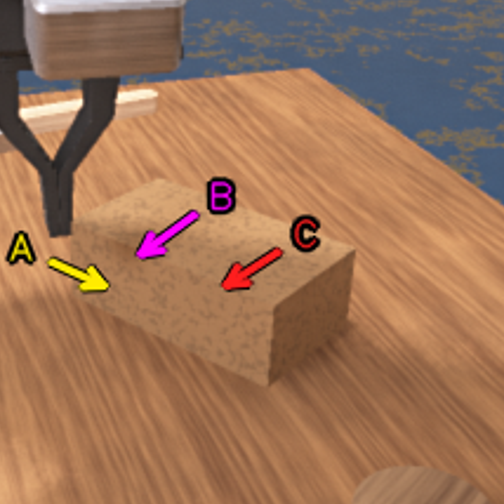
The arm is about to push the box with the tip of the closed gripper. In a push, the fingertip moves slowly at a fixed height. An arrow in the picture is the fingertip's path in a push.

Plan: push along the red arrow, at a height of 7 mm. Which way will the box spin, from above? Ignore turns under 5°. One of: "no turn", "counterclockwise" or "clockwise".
no turn
